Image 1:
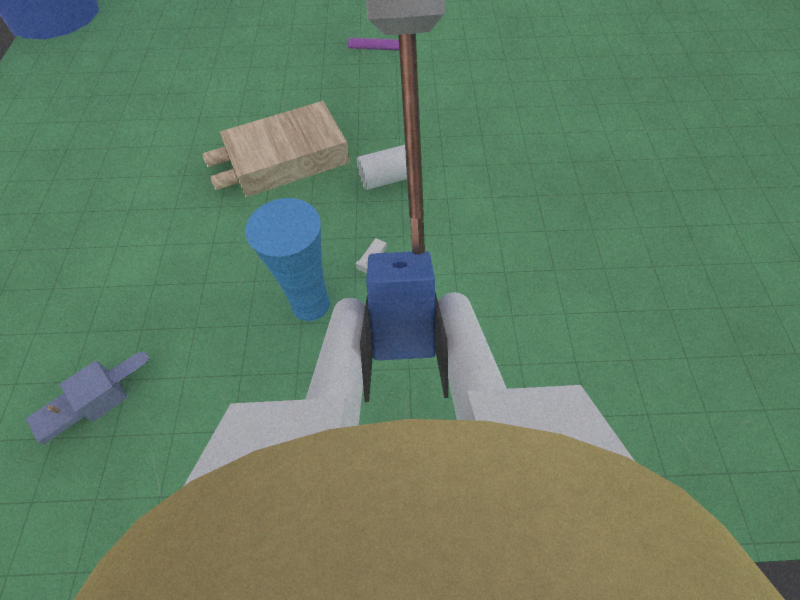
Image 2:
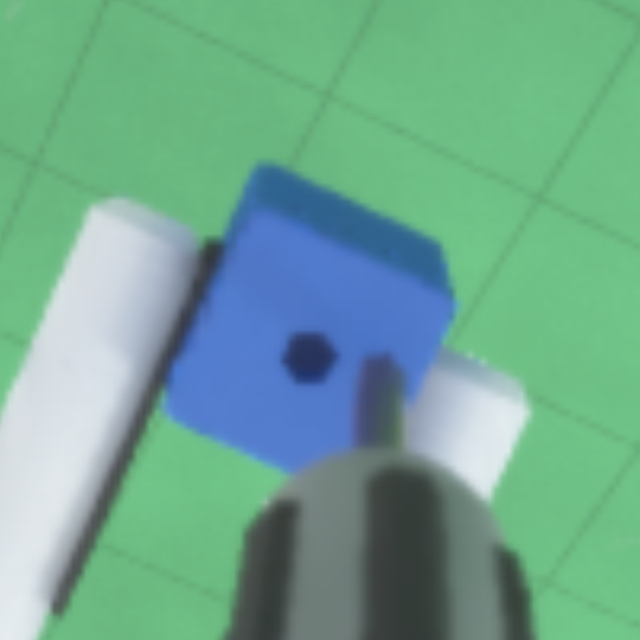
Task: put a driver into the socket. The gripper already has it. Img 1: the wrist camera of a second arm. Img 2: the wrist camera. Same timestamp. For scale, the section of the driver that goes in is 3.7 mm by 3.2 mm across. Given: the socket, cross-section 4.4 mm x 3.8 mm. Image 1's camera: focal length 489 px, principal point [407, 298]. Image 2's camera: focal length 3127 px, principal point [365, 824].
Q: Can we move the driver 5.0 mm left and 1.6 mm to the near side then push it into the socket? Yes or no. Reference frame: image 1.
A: No. Roll the driver 5° clockwise, as seen from its back end. Then make that move, and push it straight in.
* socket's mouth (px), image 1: [399, 265]
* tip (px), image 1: [418, 252]
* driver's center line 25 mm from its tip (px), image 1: [413, 155]
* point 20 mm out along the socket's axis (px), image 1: [395, 189]
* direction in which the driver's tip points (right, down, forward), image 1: [0.06, 0.86, 0.51]
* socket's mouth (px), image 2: [309, 358]
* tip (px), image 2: [380, 375]
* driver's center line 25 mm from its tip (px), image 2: [378, 459]
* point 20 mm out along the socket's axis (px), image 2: [310, 417]
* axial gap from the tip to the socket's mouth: 2.7 mm
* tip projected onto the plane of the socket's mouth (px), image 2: [379, 367]
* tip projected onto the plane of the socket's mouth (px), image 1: [418, 261]
